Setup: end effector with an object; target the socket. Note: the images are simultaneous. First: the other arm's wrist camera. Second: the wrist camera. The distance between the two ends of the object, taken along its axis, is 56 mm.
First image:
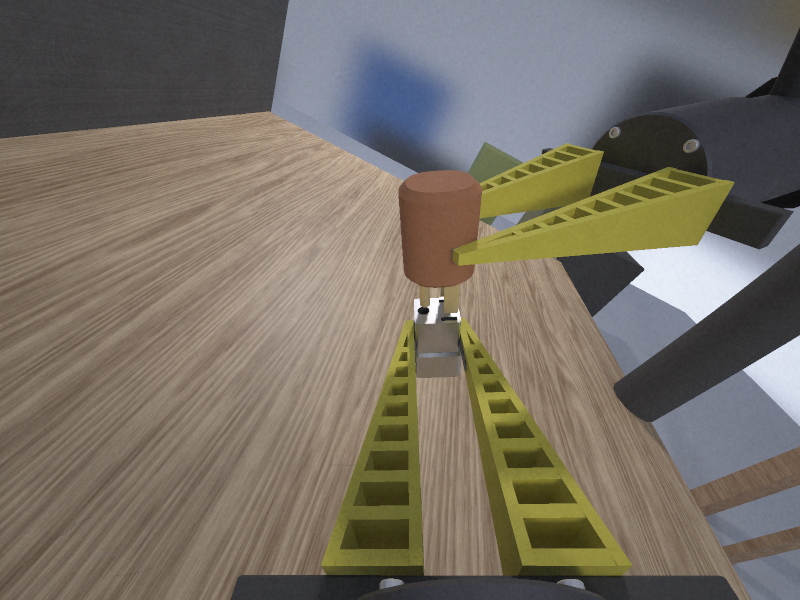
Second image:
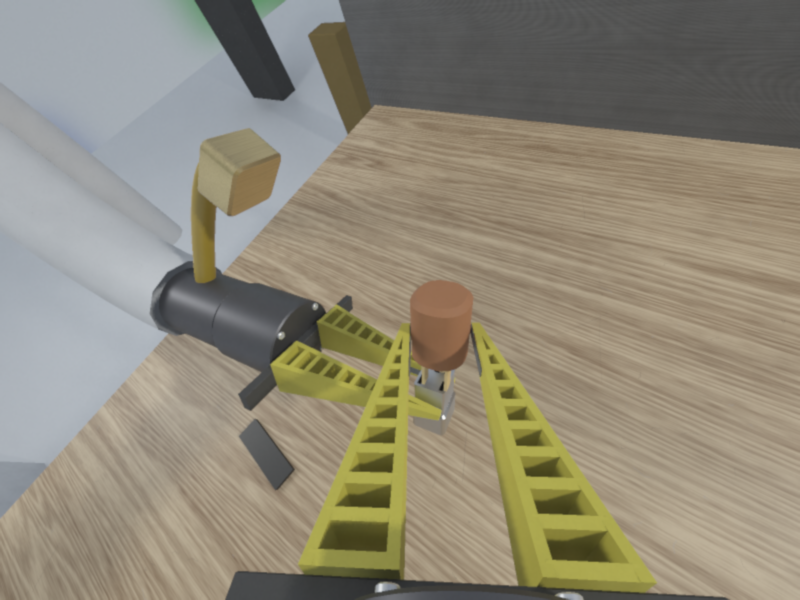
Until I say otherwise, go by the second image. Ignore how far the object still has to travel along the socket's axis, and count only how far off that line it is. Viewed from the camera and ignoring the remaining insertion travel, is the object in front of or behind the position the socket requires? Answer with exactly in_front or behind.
in_front
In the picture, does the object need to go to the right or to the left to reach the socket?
It needs to go to the left.
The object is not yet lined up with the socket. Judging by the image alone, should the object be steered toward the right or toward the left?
Toward the left
